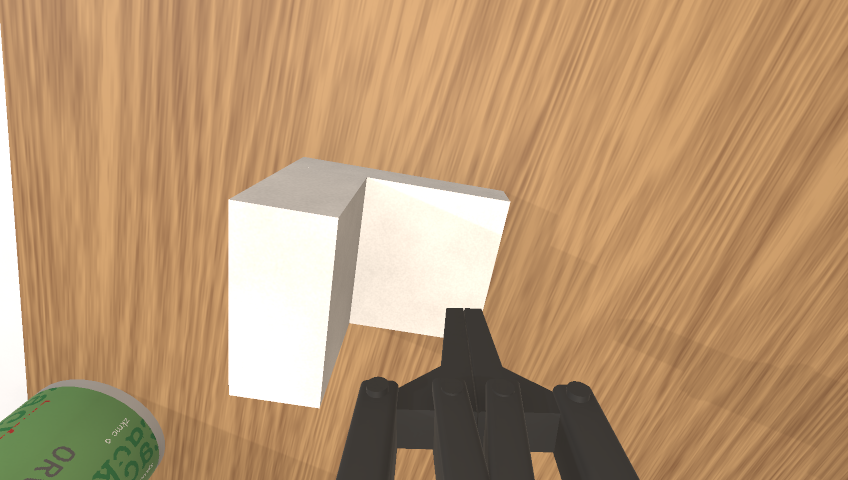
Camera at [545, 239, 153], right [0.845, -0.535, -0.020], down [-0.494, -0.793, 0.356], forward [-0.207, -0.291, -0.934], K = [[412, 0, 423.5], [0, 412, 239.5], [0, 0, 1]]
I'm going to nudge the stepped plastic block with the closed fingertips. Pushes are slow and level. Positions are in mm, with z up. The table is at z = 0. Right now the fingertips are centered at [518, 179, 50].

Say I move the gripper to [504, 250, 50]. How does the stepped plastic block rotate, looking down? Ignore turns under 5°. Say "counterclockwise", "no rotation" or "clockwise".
counterclockwise

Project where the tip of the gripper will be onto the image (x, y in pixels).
[269, 137]

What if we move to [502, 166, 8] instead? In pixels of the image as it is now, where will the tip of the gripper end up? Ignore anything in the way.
[437, 309]

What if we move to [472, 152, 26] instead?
[390, 394]

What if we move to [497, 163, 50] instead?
[428, 391]

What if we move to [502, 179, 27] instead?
[417, 308]

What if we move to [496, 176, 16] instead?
[410, 306]

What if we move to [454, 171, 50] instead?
[306, 429]

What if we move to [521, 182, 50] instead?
[468, 311]

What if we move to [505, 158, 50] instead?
[462, 392]
